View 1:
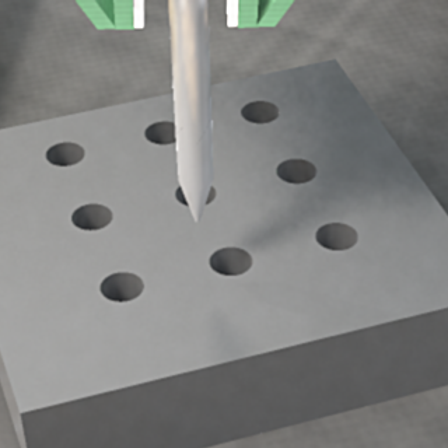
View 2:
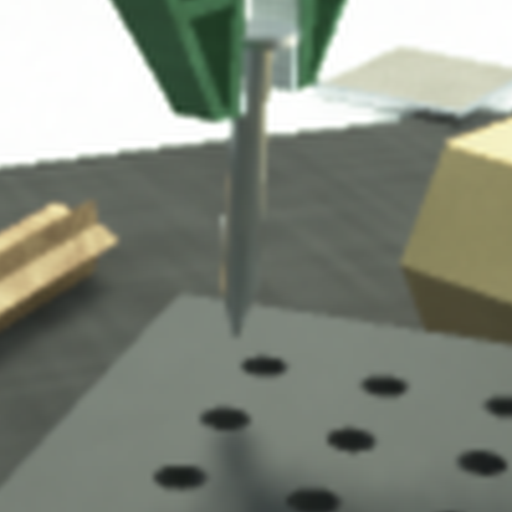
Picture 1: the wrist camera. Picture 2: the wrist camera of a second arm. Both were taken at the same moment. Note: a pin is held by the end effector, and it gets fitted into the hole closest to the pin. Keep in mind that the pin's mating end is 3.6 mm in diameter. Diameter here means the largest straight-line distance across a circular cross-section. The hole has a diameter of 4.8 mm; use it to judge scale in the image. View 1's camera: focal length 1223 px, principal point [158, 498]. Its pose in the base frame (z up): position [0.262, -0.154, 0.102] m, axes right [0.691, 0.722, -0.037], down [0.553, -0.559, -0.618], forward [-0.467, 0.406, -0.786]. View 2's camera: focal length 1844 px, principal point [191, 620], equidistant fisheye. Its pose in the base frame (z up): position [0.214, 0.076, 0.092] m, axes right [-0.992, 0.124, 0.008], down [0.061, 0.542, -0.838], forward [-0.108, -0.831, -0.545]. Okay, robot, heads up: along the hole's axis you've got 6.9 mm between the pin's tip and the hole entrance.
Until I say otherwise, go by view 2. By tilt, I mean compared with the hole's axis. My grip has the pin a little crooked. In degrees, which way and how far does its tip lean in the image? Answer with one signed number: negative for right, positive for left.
2°
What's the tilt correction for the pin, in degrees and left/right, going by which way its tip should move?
2° right
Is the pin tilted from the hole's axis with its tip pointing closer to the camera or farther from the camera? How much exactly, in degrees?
0°
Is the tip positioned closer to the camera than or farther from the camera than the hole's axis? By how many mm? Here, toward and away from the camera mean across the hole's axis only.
3.8 mm farther
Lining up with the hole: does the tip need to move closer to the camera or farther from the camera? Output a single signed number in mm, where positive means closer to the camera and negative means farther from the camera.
3.8
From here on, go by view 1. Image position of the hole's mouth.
[230, 261]
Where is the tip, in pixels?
[197, 220]
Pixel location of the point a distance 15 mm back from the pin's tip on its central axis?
[192, 92]
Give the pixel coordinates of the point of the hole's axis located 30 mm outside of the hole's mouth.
[234, 6]
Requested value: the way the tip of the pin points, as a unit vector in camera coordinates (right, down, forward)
[0.06, 0.64, 0.77]
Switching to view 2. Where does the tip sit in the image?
[236, 336]
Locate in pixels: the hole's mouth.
[225, 418]
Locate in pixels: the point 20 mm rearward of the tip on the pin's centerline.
[248, 136]
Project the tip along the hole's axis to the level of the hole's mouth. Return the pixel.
[234, 401]
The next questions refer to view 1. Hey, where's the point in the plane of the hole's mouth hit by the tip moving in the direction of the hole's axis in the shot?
[198, 271]
